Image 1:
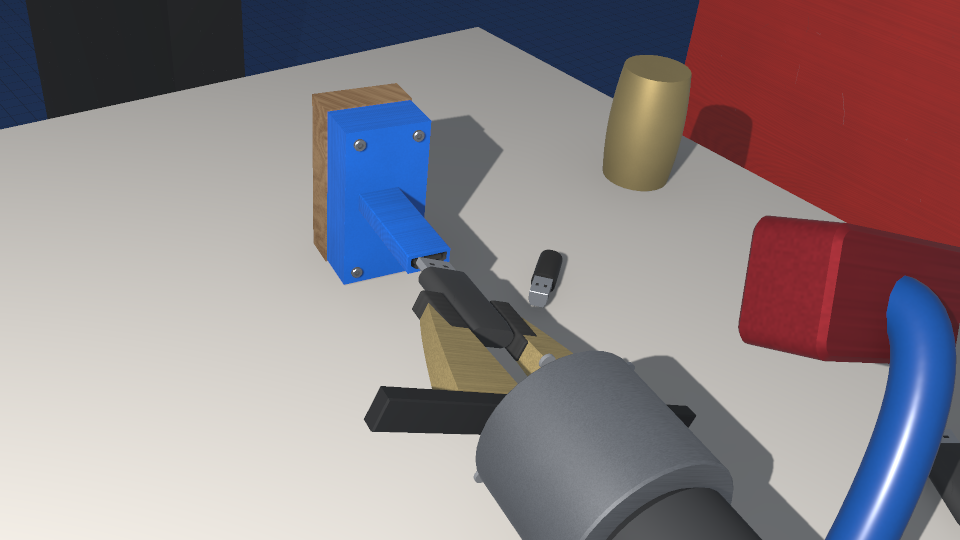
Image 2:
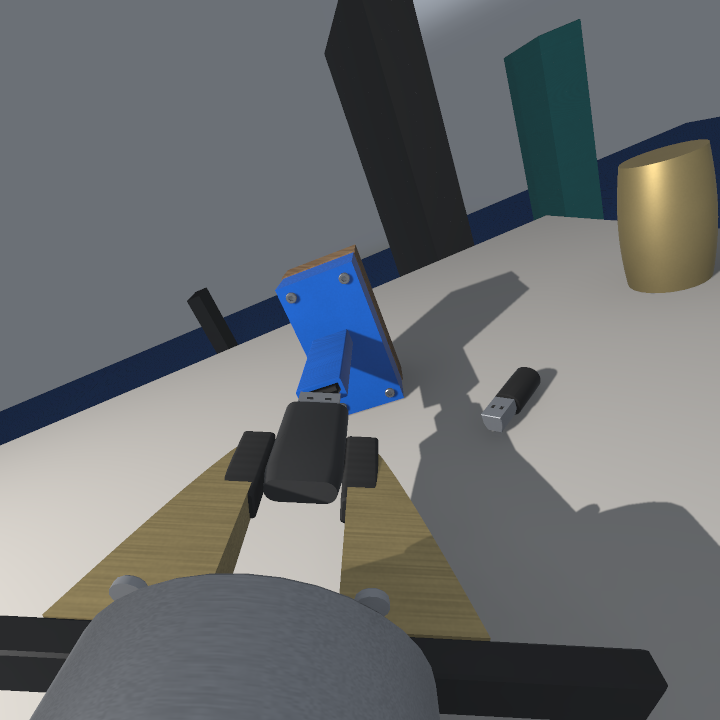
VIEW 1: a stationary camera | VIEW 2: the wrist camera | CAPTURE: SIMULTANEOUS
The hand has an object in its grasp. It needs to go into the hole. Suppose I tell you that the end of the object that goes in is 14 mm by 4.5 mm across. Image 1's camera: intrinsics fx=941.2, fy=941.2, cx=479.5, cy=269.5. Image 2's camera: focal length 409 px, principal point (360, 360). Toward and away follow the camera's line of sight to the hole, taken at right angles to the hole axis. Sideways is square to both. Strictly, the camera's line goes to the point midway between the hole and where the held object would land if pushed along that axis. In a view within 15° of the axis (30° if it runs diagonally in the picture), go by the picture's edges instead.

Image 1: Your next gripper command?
Turn the object 23° counterclockwise, as seen from its tail end. Then slide it straight in.

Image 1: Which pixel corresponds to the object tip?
(431, 264)

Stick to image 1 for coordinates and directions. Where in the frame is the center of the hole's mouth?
(428, 260)

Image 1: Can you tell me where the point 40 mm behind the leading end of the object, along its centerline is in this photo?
(482, 327)

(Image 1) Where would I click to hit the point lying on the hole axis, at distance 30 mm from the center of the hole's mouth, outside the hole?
(466, 307)

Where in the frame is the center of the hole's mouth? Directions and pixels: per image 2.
(321, 394)

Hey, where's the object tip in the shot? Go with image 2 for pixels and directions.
(320, 397)

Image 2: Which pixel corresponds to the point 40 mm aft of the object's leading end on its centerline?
(303, 476)

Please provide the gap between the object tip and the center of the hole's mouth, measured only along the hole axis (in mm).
2.3 mm

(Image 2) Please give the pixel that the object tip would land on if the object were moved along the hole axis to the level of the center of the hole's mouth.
(321, 394)

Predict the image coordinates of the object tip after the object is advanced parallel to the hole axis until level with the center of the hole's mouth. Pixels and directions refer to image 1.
(428, 260)
